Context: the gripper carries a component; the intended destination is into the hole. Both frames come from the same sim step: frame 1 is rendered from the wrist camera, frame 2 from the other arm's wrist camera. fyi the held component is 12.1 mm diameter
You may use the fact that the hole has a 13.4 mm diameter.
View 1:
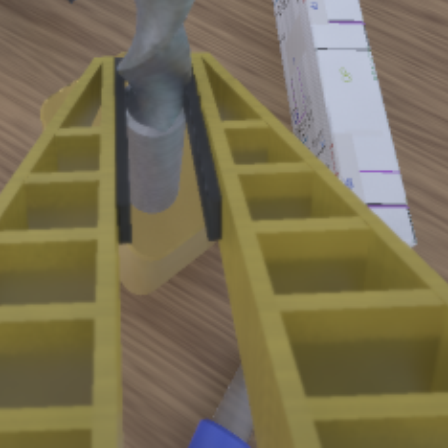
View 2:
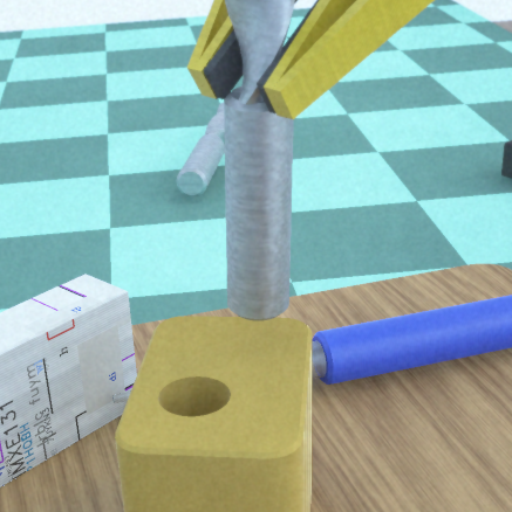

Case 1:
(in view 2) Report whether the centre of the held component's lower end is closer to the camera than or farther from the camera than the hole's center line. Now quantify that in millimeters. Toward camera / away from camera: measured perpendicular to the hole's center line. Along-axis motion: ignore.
17.6 mm farther
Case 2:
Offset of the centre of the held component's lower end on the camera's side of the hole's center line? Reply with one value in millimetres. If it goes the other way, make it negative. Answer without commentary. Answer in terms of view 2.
-17.6
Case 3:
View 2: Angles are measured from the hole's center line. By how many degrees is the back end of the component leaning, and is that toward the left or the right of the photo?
2°, toward the right.
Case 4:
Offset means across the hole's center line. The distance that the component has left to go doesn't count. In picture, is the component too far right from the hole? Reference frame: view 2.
Yes
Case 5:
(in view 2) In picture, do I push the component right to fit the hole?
No
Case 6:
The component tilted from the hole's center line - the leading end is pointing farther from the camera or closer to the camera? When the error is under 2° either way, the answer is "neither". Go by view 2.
farther
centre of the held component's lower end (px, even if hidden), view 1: [151, 188]
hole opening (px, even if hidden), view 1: [135, 115]
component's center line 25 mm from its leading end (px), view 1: [152, 143]
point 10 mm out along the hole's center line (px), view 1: [137, 97]
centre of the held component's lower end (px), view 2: [258, 307]
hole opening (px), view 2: [194, 395]
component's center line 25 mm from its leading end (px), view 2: [258, 191]
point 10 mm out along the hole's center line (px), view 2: [191, 349]
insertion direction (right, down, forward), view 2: [0.06, 0.87, 0.49]
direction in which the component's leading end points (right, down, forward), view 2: [0.03, 0.84, 0.54]
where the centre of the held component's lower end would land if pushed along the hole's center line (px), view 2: [259, 344]
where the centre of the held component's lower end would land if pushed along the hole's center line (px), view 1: [149, 200]
